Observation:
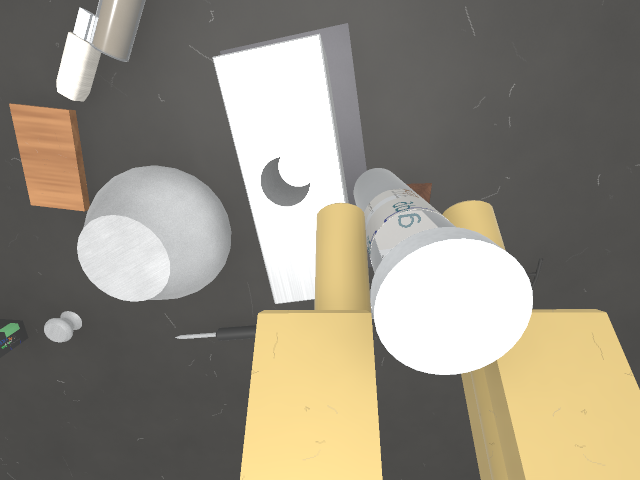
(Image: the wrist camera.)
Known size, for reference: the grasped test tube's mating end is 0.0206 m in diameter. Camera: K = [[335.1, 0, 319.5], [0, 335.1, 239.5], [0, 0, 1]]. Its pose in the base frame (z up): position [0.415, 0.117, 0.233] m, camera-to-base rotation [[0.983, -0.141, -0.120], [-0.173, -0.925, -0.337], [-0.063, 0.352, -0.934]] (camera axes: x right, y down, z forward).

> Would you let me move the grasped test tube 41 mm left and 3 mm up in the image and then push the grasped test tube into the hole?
Yes. It's already straight, so go ahead.

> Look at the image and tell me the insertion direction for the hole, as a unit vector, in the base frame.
[0.00, 0.00, -1.00]

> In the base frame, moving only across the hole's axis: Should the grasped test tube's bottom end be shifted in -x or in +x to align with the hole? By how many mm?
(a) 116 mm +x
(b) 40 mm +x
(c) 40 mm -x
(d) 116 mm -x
c

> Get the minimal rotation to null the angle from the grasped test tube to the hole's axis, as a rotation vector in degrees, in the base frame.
[1, -2, 0]

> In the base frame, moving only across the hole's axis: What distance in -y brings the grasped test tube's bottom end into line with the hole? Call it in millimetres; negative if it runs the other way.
-10

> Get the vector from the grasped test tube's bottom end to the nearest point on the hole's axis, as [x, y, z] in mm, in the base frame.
[-39.6, 10.5, 0.0]

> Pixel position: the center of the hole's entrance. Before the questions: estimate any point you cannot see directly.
(285, 182)

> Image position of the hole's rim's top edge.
(284, 156)

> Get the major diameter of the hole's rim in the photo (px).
51 px

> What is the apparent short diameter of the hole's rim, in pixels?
48 px

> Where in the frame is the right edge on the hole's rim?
(310, 182)

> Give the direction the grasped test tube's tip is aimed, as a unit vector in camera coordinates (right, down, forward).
[0.04, -0.33, 0.94]

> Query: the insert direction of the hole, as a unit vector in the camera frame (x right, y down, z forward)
[0.06, -0.35, 0.93]

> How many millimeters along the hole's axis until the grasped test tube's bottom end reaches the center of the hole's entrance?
Can't tell exactly from nearly end-on: probably 0 to 14 mm. A look from the side would settle it.

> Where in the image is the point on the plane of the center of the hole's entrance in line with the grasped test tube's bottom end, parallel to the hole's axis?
(376, 191)
